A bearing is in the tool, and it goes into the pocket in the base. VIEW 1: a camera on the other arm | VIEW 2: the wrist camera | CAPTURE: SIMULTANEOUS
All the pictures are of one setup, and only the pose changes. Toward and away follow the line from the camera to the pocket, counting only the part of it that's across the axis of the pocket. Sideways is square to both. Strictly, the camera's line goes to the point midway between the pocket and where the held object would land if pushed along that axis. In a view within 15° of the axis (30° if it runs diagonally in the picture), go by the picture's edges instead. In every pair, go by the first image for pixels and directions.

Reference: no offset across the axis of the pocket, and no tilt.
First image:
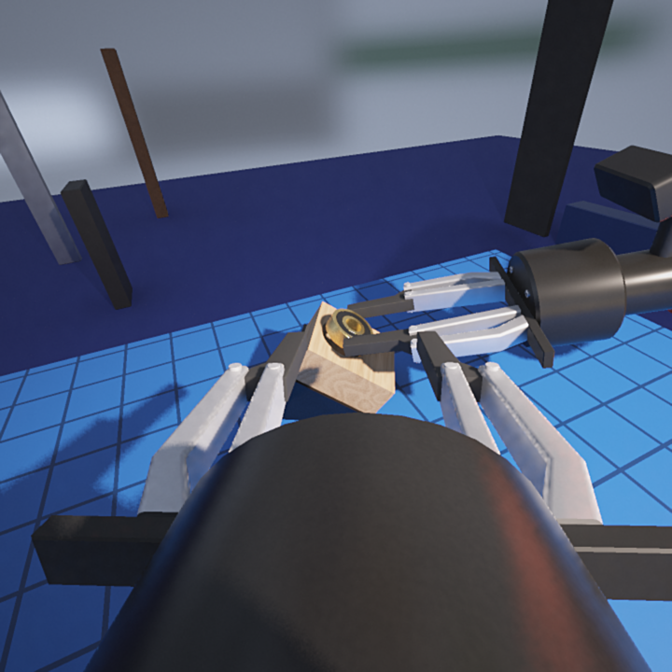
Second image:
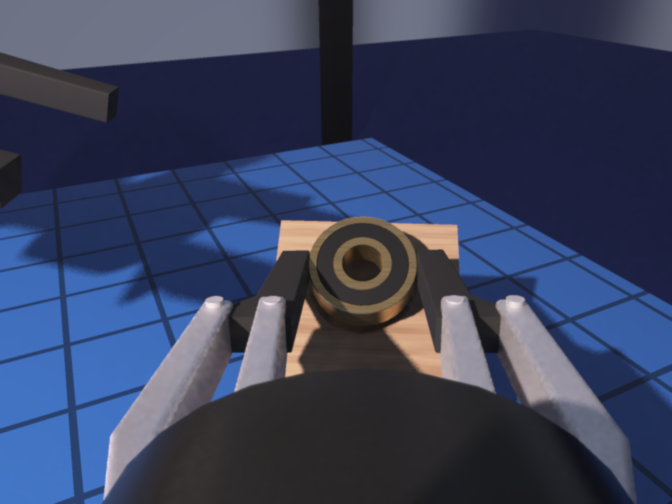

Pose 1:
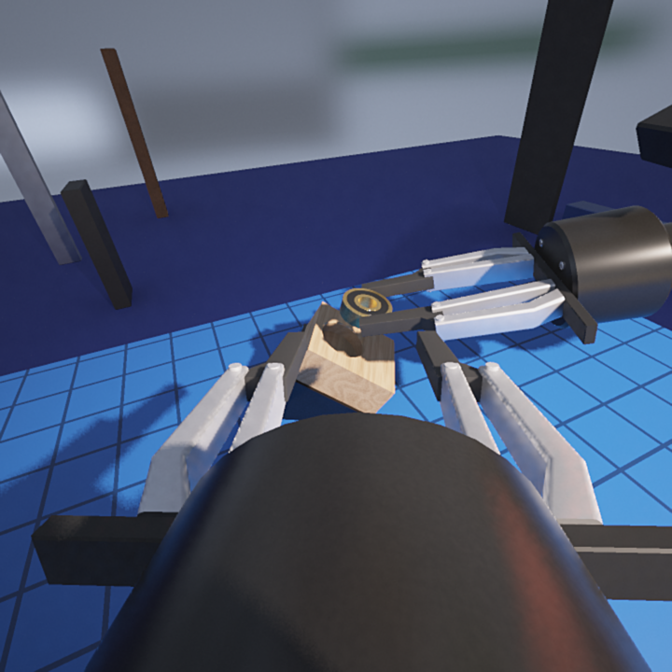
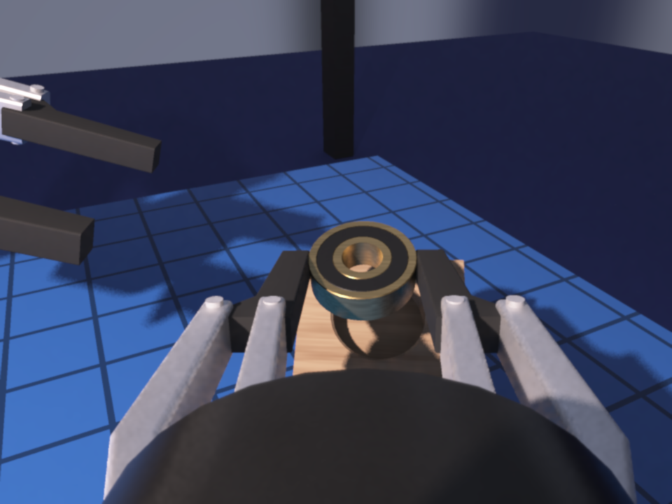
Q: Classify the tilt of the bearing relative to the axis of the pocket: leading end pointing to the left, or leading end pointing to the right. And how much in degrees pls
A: Right, 16 deg
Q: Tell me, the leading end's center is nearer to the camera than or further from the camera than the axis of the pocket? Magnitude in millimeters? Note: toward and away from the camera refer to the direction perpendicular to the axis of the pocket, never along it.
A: Nearer, 6.1 mm
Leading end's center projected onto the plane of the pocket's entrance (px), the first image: (342, 343)

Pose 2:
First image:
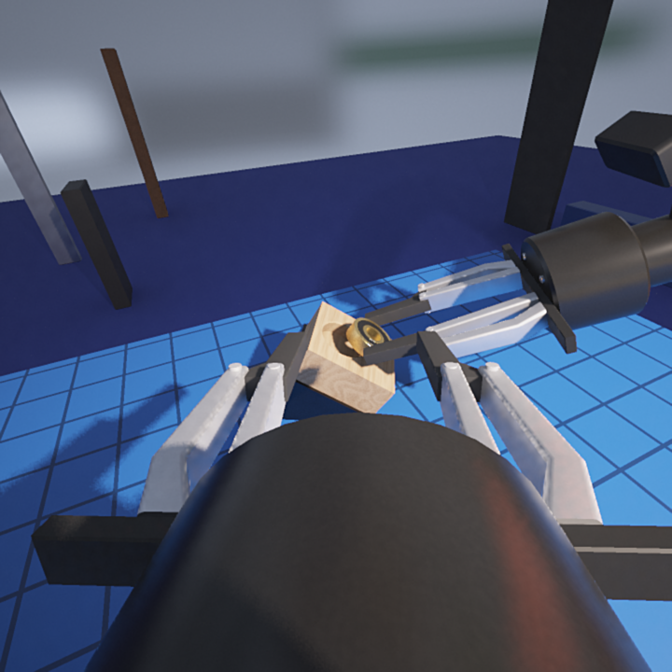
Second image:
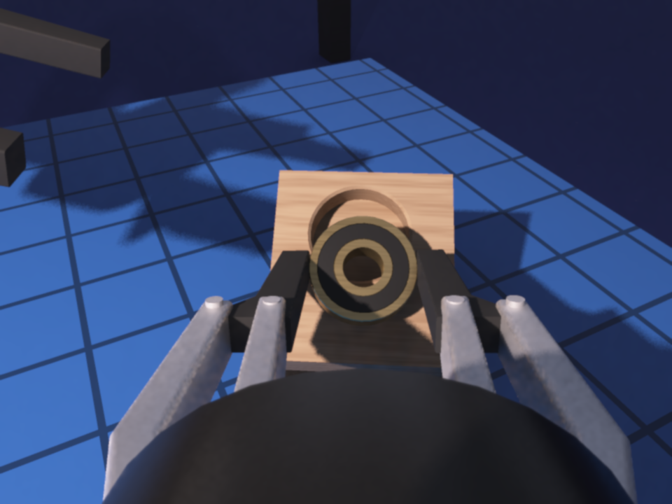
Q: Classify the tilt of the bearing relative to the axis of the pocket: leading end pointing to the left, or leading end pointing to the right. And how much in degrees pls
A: Left, 2 deg
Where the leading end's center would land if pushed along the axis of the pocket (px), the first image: (362, 347)
